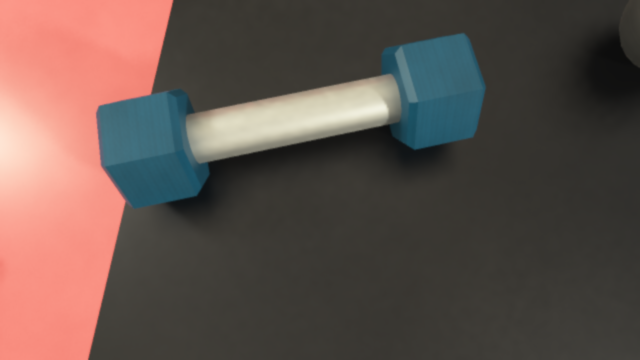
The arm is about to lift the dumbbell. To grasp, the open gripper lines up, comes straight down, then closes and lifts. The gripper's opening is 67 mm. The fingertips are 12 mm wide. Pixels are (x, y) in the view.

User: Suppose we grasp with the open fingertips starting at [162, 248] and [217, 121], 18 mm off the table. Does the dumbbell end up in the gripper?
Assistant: No
